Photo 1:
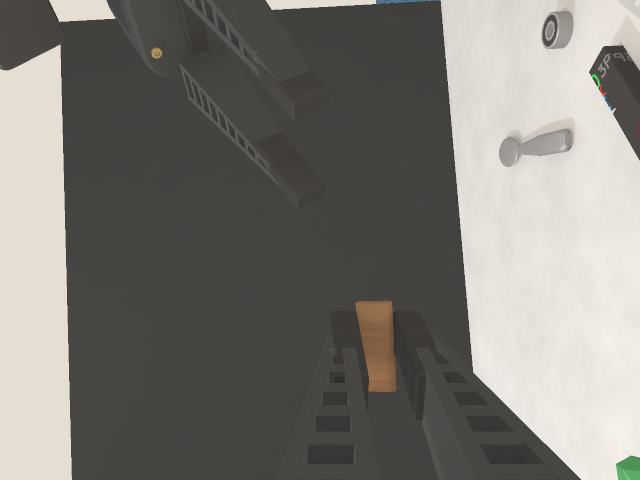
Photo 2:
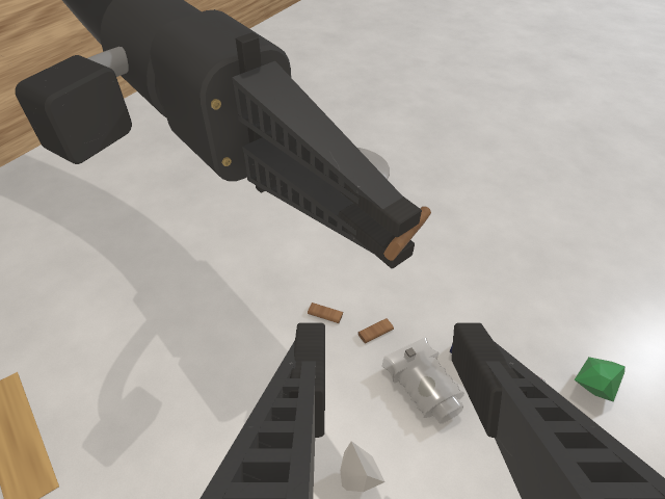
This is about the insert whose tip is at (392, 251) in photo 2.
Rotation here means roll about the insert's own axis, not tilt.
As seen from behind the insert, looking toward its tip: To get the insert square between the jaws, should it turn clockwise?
yes
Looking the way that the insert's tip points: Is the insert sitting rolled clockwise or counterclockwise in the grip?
counterclockwise
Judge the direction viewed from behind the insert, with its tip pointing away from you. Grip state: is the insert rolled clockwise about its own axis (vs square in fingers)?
no
